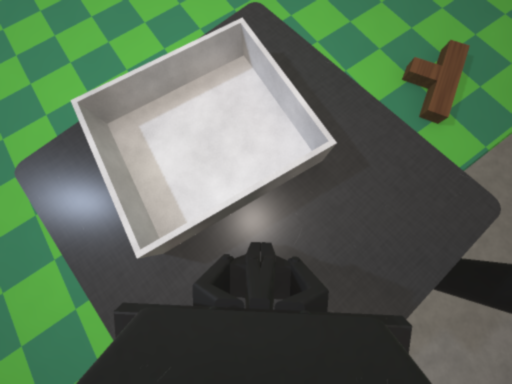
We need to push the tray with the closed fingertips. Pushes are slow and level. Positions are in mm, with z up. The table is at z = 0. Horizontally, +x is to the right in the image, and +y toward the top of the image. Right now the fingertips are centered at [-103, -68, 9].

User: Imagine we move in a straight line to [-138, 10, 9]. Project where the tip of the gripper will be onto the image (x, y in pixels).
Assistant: [218, 158]

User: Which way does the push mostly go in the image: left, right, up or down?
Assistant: up

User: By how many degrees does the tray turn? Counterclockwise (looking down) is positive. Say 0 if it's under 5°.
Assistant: 0

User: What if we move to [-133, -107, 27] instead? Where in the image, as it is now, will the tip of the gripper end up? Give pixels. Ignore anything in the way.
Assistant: [212, 323]

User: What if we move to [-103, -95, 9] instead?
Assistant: [260, 293]
